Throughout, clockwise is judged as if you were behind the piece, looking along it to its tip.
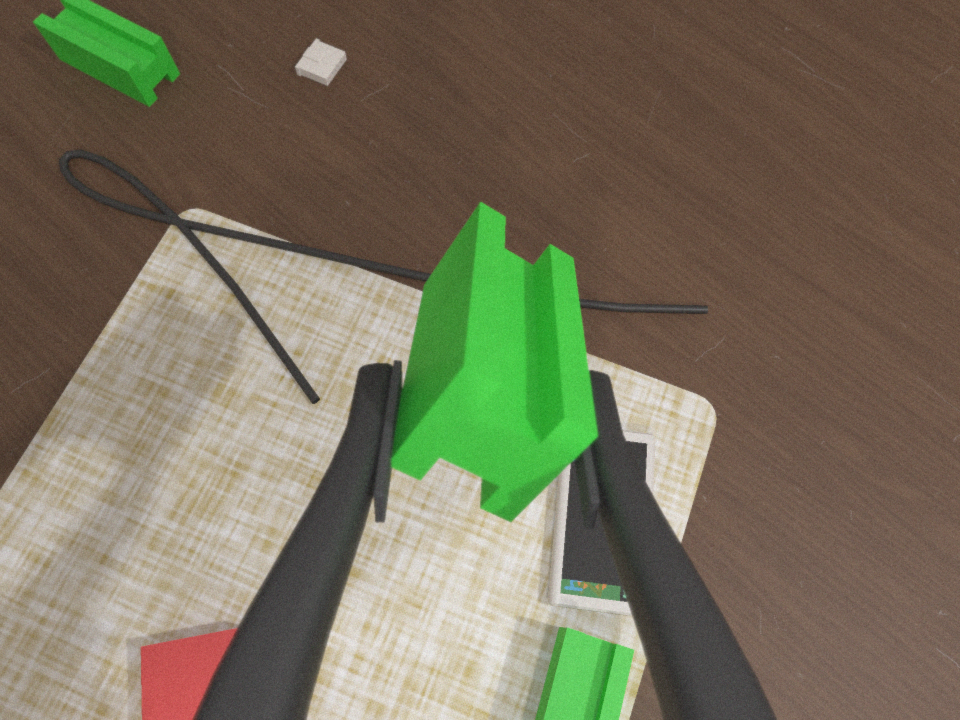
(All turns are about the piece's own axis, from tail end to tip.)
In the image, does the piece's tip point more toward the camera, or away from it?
away
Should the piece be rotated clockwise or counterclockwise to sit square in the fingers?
counterclockwise
